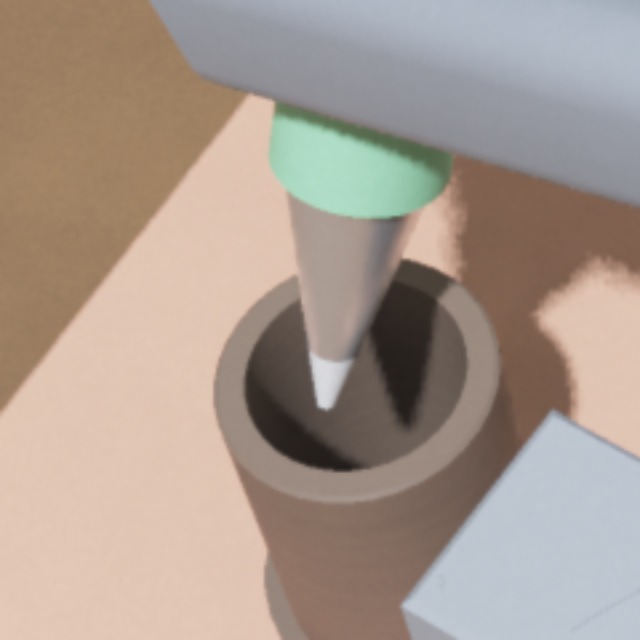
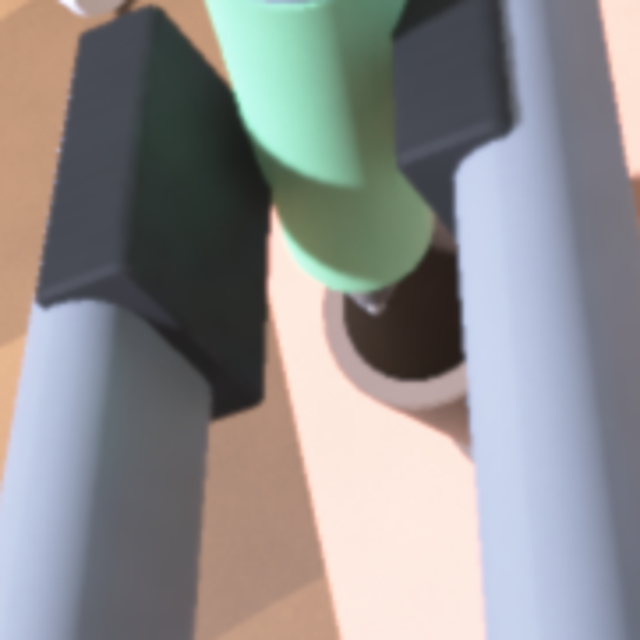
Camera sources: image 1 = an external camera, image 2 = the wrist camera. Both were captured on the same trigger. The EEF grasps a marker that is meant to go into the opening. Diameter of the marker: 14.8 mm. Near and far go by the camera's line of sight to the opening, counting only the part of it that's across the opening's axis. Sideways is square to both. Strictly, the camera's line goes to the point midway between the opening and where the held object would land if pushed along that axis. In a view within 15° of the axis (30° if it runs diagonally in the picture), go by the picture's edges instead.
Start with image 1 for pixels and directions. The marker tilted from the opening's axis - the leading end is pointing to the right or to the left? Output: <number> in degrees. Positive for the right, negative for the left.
-20
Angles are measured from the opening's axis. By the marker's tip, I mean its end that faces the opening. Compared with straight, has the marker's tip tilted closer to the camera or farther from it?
Closer to the camera.
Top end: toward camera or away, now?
away
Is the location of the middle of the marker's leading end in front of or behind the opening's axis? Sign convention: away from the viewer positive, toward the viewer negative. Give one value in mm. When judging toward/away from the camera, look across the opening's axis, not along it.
-3.3
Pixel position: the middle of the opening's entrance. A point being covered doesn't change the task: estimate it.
(355, 372)
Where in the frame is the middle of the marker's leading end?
(326, 402)
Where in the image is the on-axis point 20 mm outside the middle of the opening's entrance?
(314, 243)
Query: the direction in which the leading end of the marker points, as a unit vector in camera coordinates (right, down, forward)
[-0.19, 0.82, 0.54]
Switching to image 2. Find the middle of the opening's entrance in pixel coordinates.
(420, 292)
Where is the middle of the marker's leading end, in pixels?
(376, 306)
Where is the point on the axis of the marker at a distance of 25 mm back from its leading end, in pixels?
(358, 221)
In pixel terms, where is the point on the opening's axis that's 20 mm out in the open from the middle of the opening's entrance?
(333, 238)
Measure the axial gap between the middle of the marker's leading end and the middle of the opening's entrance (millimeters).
2.1
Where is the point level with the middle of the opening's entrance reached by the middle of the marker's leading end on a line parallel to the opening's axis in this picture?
(385, 311)
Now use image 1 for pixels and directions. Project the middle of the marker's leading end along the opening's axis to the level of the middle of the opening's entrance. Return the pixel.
(330, 415)
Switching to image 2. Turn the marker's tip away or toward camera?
toward
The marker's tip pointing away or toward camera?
away
